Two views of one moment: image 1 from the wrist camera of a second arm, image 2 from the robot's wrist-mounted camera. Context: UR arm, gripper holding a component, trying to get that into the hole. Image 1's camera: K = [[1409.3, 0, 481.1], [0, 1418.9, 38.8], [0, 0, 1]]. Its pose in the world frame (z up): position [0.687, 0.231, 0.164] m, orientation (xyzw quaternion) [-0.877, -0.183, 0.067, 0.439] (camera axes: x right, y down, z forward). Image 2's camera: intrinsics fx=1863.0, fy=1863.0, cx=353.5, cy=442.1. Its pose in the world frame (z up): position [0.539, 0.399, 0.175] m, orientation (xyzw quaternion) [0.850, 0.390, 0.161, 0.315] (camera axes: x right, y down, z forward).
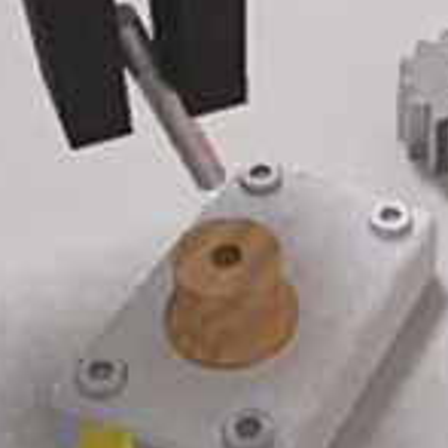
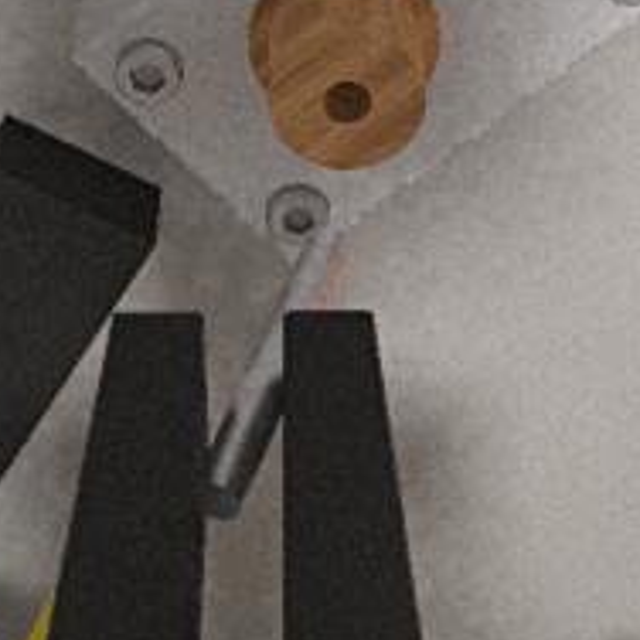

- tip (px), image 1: [210, 177]
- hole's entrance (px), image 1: [226, 255]
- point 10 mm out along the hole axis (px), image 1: [221, 201]
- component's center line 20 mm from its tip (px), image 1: [152, 77]
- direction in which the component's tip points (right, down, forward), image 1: [0.18, 0.64, 0.75]
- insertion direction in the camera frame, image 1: [-0.04, 0.79, 0.61]
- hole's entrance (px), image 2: [347, 102]
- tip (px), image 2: [327, 249]
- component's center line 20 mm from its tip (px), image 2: [257, 406]
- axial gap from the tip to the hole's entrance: 18 mm
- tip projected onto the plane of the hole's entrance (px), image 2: [324, 136]
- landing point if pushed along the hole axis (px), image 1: [220, 278]
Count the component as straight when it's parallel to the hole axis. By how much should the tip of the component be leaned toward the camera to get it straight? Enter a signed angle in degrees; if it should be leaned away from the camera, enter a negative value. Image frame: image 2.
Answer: -4°
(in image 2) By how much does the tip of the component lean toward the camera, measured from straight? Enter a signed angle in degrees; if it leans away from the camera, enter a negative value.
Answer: 4°
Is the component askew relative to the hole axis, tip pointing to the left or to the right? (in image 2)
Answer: right
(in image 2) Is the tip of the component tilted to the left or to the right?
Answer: The tip is tilted to the right.
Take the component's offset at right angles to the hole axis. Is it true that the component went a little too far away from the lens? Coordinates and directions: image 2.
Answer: Yes
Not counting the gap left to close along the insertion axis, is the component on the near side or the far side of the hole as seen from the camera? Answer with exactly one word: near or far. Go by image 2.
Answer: far
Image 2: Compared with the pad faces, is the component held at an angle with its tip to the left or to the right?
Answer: right
